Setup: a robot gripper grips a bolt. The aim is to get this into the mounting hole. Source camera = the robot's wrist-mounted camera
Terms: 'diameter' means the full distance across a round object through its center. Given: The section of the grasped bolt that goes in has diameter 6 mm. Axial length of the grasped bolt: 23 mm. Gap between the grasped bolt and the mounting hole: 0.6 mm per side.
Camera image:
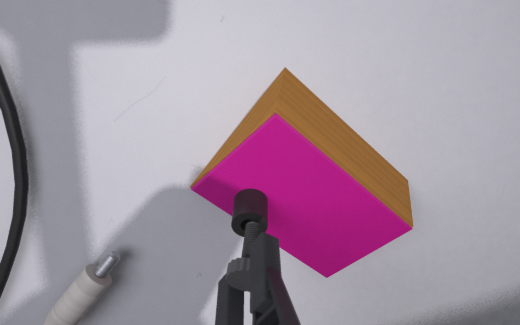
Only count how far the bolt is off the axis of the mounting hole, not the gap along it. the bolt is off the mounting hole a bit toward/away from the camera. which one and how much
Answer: toward, 2.7 mm
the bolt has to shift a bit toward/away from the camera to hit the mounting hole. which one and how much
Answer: away, 2.7 mm
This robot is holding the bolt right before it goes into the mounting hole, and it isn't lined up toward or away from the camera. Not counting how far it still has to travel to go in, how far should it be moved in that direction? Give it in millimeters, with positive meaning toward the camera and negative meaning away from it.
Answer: -2.7 mm
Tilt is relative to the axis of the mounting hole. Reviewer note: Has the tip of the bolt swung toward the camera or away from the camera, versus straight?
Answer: The tip has swung 6° toward the camera.
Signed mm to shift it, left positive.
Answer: 1.5 mm
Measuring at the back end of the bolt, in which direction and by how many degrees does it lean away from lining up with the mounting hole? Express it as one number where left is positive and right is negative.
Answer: +4°
